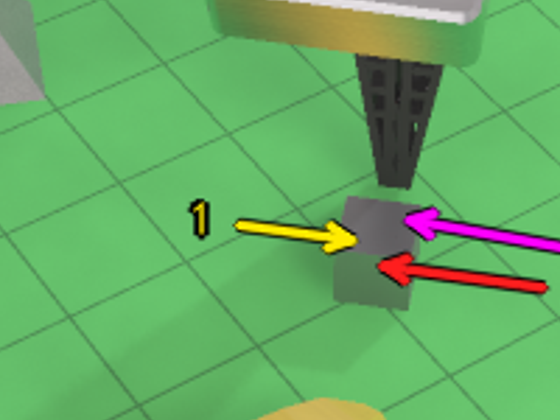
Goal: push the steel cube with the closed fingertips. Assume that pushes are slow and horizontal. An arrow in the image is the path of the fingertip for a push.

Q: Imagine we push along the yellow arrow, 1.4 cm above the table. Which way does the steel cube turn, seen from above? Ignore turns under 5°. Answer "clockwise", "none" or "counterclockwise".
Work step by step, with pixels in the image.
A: The push goes from [239, 225] to [351, 240].
In the image, it goes mostly right.
The center of mass is at [377, 253]. Projected to the push's height, it's at [377, 244].
The push's line passes through the center of mass.
Pushing right, through the center of mass, slides it with almost no turn.
Answer: none
